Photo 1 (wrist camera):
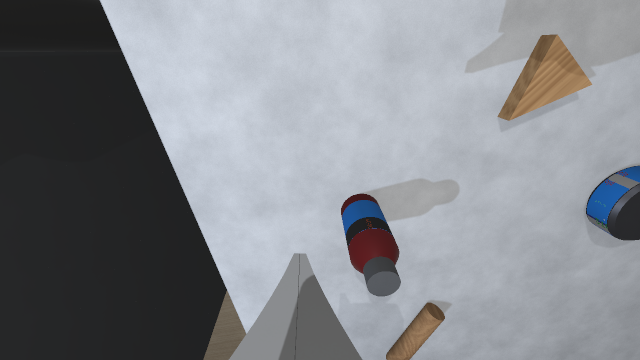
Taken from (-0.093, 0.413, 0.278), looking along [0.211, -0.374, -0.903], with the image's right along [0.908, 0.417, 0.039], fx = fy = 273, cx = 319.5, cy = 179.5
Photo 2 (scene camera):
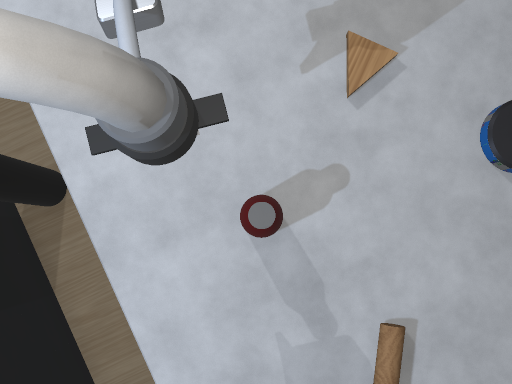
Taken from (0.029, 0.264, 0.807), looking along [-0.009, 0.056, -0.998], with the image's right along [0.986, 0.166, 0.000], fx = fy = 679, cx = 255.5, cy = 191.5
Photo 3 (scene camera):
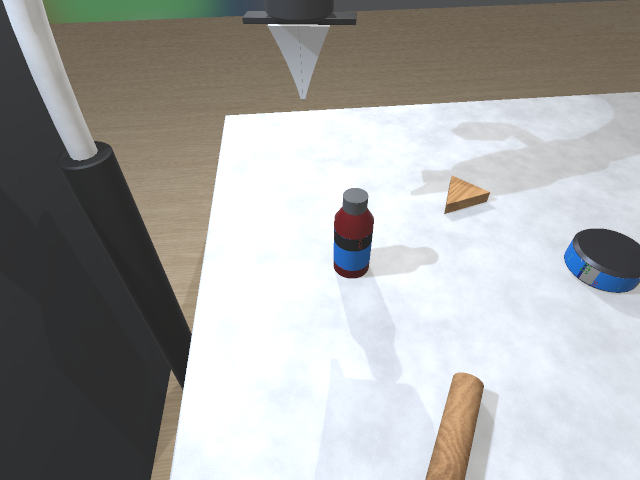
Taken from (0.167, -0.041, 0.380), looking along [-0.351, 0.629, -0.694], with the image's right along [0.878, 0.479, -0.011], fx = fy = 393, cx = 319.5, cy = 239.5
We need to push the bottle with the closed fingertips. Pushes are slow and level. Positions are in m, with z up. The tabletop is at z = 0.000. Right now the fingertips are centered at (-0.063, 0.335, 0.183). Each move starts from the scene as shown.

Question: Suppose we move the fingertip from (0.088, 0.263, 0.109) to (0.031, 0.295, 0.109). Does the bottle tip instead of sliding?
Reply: Yes.

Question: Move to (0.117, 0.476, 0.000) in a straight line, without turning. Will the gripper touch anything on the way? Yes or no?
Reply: Yes
